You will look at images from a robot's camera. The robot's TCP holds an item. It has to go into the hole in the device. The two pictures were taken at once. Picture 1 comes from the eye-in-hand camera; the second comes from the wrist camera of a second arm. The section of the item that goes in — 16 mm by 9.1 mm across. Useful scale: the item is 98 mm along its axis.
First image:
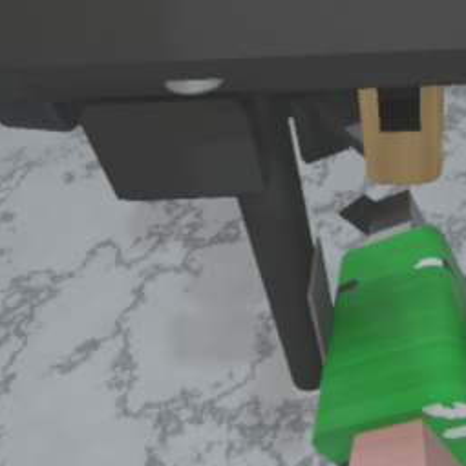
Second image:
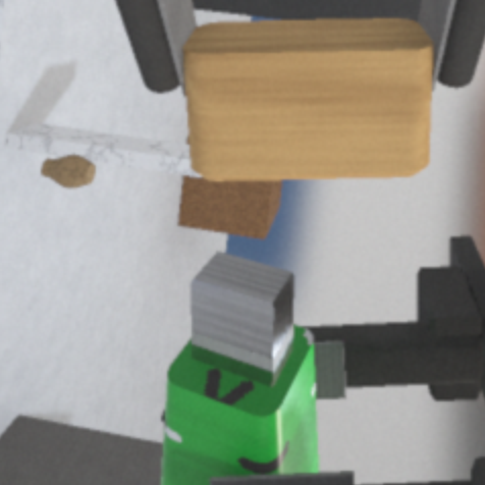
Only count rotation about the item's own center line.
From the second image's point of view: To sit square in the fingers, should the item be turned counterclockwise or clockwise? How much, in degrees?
21.4 degrees counterclockwise

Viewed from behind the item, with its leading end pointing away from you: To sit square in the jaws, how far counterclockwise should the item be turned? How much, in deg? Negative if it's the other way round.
-21.4
